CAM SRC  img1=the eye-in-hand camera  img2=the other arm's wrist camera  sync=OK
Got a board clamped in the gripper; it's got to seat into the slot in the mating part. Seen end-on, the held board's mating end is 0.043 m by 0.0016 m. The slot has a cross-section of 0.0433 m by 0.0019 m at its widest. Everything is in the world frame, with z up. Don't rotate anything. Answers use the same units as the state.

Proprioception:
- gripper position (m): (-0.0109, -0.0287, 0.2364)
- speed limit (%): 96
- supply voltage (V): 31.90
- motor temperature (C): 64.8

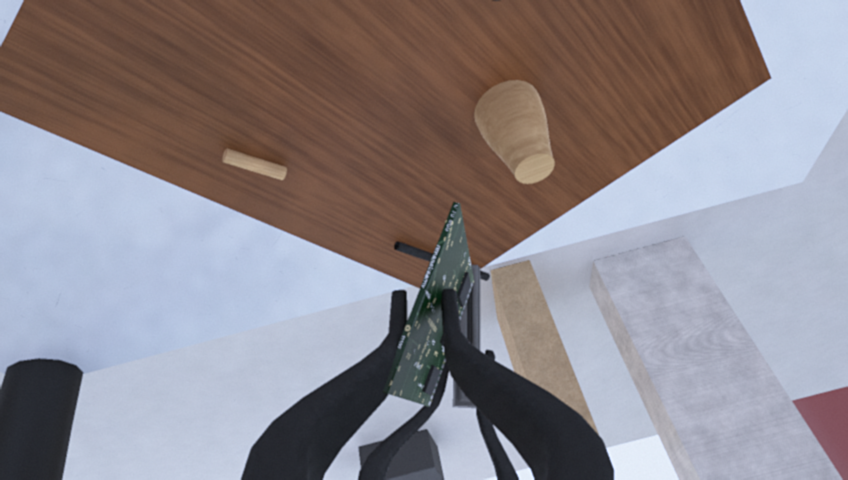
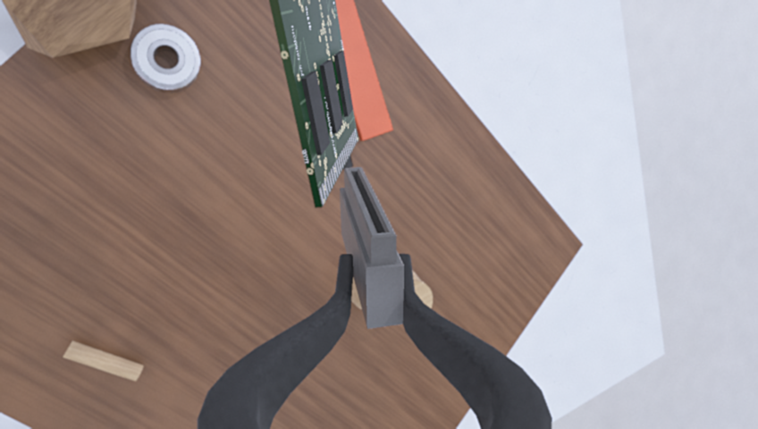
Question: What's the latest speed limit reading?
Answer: 96%

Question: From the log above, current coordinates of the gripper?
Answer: (-0.0109, -0.0287, 0.2364)

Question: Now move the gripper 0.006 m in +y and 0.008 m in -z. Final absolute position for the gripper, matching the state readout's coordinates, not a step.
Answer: (-0.0109, -0.0227, 0.2284)
